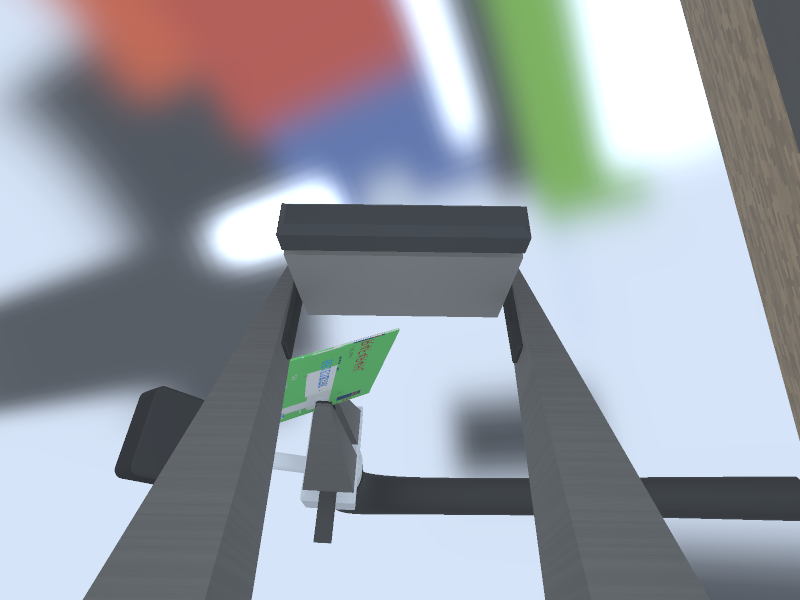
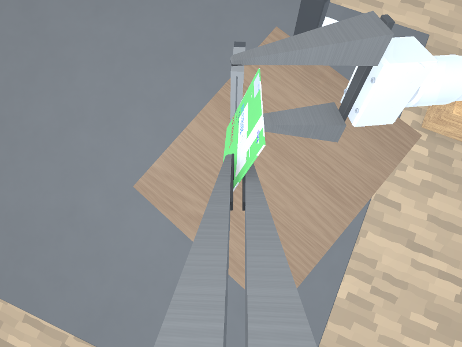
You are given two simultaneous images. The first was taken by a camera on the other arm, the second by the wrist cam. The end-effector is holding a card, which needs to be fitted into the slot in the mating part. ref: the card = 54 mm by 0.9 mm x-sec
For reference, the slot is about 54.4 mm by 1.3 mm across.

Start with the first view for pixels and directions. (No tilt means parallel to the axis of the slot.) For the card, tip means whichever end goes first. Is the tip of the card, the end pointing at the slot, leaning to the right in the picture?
Yes
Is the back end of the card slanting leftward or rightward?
It slants leftward.
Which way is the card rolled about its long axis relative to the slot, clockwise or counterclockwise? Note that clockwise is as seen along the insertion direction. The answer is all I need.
Clockwise
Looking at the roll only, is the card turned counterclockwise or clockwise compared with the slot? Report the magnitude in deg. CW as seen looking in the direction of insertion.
Clockwise, 23°
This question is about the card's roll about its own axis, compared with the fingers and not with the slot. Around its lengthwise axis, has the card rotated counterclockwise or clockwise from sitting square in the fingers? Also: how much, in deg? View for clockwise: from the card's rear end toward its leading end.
Clockwise, 25°
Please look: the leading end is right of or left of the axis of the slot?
Left
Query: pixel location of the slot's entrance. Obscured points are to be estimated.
(402, 302)
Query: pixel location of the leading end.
(336, 346)
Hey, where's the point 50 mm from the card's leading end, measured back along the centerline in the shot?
(327, 387)
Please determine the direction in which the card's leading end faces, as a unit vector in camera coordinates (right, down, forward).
[0.21, -0.48, -0.85]
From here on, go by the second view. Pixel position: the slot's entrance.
(236, 103)
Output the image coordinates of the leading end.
(241, 101)
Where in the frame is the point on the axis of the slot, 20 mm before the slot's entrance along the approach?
(234, 119)
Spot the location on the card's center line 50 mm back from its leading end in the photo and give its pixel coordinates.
(240, 141)
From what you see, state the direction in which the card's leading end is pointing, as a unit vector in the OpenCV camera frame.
[0.05, -0.69, 0.73]
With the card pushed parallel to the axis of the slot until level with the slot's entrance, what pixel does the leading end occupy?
(243, 78)
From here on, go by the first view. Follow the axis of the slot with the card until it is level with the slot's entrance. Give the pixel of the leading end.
(326, 315)
